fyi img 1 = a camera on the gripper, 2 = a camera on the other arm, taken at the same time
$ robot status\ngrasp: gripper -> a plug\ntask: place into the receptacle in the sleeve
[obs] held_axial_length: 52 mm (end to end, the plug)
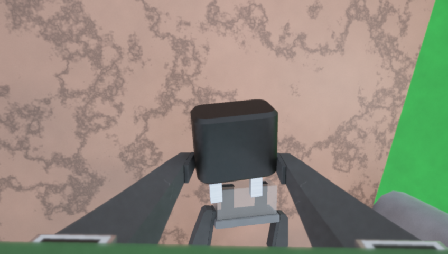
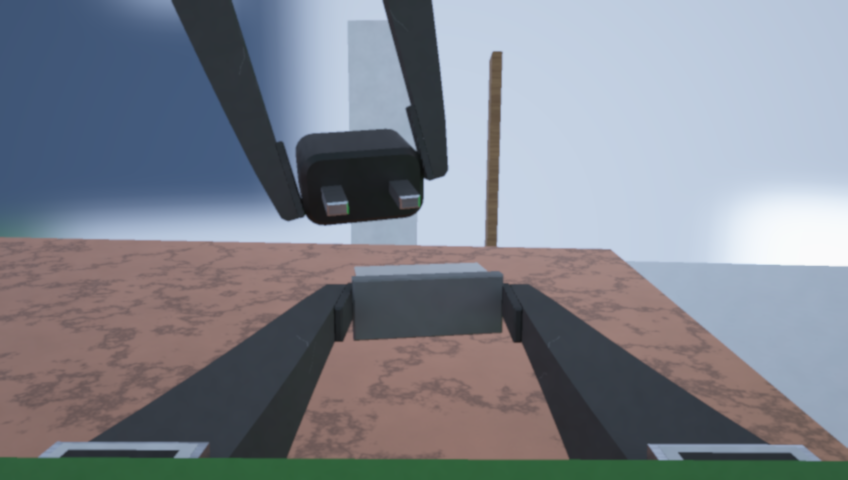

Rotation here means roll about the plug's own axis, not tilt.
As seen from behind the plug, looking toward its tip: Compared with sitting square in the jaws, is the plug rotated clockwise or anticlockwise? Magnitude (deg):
Anticlockwise, 12°
